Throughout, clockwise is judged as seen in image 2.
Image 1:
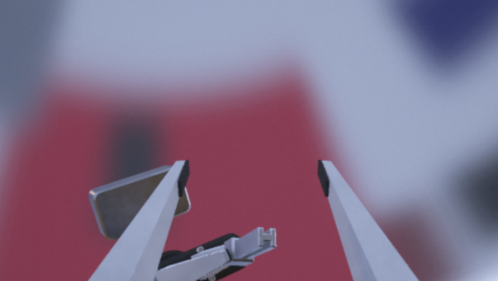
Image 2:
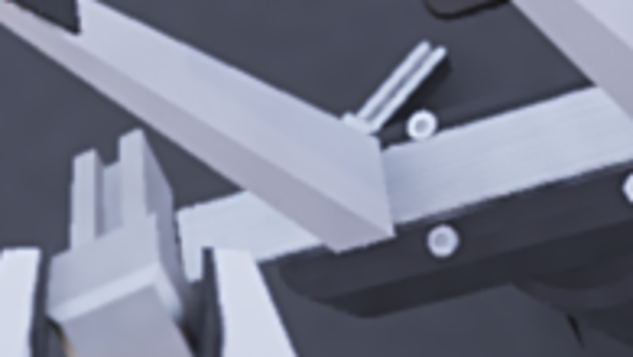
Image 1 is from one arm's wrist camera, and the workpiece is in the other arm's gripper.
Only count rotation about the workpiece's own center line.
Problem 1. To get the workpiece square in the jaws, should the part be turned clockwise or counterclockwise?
Clockwise
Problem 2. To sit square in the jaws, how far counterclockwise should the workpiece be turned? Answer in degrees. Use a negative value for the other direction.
-25.2
